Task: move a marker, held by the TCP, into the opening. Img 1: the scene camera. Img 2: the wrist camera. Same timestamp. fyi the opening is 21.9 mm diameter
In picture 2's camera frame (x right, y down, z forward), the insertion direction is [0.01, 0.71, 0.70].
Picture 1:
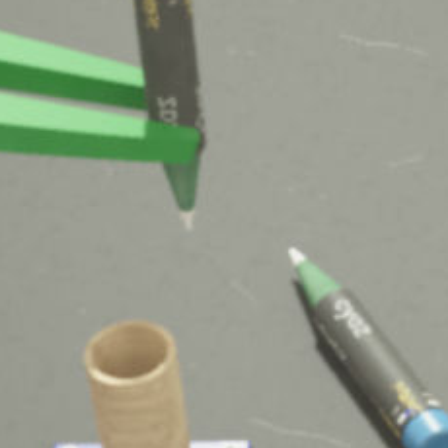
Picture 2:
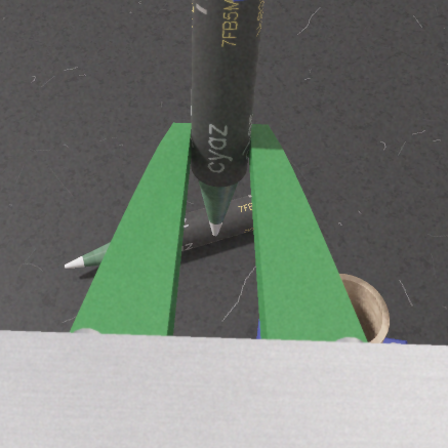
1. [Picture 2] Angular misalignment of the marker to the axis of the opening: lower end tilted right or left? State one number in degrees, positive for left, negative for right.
+1
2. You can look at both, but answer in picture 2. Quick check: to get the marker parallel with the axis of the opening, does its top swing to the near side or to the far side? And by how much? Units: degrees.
1 degree to the near side
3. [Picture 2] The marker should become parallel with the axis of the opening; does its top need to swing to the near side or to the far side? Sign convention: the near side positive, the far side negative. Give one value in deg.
+1
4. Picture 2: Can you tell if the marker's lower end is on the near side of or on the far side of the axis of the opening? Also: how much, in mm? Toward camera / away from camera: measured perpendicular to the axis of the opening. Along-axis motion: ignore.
11.5 mm to the far side
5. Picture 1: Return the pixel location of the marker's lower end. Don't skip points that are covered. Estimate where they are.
[188, 227]
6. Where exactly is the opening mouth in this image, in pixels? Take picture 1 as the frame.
[129, 352]
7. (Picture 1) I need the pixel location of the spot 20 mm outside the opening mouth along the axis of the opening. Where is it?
[120, 300]
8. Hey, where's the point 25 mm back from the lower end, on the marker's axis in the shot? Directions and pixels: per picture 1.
[181, 162]
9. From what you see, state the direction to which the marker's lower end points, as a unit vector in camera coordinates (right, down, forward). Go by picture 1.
[0.07, 0.76, 0.65]
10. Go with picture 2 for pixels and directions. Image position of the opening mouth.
[345, 311]
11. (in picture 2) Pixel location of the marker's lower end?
[215, 233]
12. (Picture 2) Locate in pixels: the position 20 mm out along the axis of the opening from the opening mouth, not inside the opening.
[356, 275]
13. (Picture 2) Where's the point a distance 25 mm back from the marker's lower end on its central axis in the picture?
[218, 181]
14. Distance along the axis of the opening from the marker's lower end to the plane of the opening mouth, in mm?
9.9 mm
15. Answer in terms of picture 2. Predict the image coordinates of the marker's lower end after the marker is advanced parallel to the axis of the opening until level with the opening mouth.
[214, 251]
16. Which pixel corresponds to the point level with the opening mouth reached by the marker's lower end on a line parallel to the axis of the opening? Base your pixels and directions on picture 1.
[192, 252]
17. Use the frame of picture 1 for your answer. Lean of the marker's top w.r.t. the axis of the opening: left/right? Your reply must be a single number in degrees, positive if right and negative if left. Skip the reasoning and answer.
+1
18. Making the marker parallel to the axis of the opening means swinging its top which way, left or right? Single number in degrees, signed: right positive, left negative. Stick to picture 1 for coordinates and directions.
-1
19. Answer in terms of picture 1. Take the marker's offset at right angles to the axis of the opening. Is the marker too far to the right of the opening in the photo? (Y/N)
Y
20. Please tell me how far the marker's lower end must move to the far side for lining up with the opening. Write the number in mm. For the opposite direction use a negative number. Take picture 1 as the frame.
-37.7
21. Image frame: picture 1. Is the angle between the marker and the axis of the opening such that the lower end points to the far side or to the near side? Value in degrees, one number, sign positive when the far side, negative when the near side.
+1
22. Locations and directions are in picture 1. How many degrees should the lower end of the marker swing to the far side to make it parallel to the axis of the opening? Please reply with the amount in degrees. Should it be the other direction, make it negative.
-1
